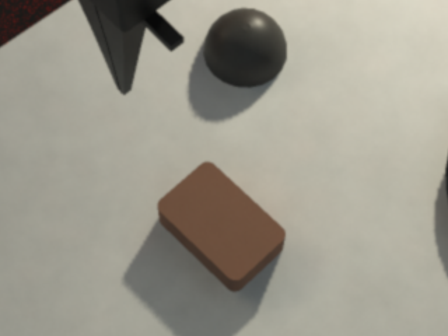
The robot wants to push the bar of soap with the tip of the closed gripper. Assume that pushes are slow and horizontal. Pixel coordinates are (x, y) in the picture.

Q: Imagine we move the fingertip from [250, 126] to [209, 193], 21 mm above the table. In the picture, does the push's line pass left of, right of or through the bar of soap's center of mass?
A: Left of it

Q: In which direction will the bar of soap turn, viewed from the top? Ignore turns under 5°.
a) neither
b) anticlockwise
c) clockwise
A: b
